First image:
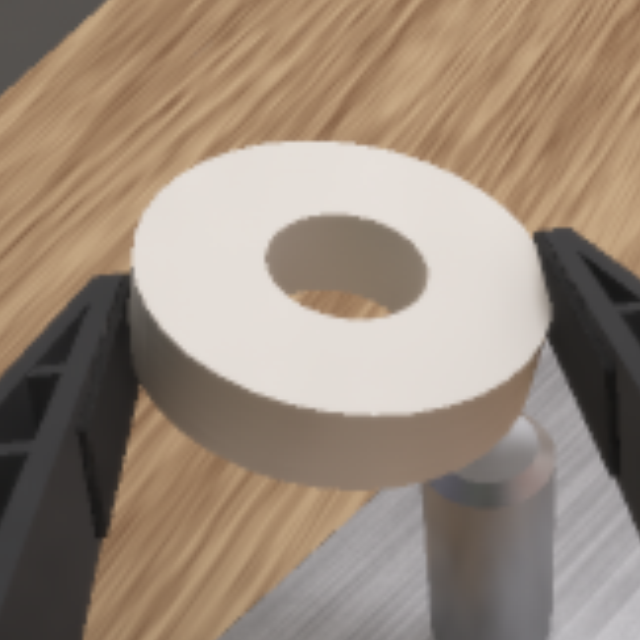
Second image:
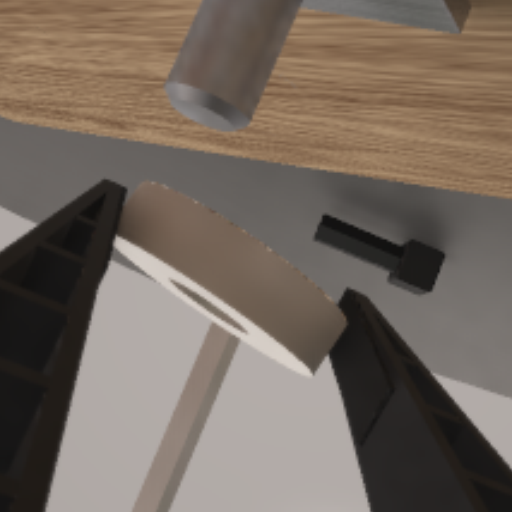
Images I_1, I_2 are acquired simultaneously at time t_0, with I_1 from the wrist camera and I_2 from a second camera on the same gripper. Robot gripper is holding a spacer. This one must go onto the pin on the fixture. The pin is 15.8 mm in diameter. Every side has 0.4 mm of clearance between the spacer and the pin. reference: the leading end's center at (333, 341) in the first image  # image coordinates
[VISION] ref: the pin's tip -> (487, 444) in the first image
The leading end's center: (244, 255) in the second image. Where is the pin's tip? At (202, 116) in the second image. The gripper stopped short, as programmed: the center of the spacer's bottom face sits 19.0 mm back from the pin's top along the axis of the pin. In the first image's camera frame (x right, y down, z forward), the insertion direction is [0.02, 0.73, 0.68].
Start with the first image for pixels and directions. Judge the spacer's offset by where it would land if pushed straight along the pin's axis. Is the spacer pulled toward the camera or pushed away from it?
pulled
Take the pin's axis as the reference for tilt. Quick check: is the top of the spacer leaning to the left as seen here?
No.
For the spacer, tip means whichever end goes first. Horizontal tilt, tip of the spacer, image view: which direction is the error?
Left
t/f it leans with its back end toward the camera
false
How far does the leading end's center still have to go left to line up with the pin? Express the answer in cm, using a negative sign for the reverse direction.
-1.60
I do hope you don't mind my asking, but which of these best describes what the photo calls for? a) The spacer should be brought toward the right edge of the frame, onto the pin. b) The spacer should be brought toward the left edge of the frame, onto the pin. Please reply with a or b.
a
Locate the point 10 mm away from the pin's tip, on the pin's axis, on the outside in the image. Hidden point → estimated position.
(486, 383)
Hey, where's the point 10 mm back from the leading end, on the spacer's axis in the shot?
(346, 269)
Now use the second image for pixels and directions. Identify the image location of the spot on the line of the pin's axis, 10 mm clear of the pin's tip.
(179, 168)
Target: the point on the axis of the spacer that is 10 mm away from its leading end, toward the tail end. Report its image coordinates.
(210, 303)
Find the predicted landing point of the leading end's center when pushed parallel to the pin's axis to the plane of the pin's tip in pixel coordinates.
(286, 156)
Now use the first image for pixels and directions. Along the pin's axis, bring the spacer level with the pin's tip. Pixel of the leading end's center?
(347, 460)
